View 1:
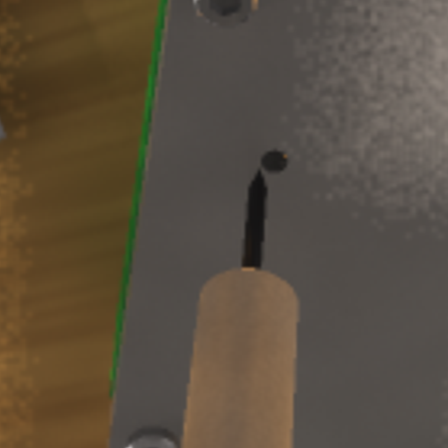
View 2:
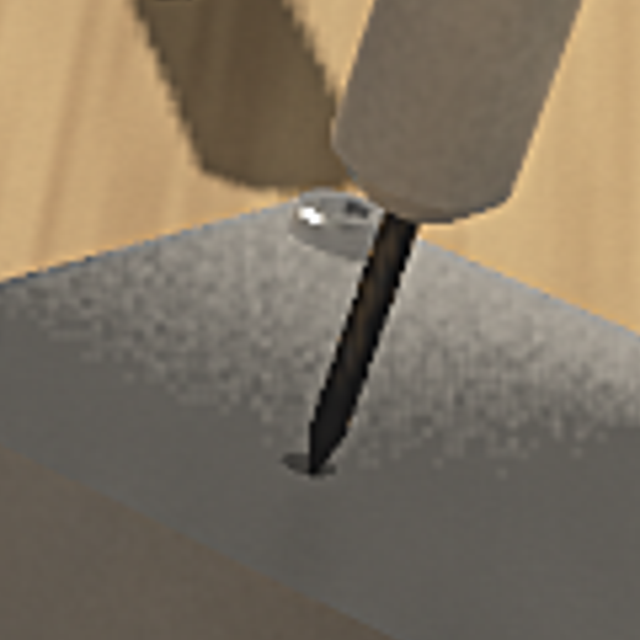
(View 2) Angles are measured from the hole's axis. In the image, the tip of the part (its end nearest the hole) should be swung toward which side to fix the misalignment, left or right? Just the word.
right

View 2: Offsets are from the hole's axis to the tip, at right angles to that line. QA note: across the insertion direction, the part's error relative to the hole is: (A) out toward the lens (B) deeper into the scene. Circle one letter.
A

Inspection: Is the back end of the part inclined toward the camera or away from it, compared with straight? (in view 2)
The back end is inclined 7° toward the camera.

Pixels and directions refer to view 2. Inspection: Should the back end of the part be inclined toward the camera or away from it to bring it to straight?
The back end should be inclined 7° away from the camera.

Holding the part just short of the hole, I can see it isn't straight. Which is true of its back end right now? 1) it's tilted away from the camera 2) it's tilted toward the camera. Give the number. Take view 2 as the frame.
2
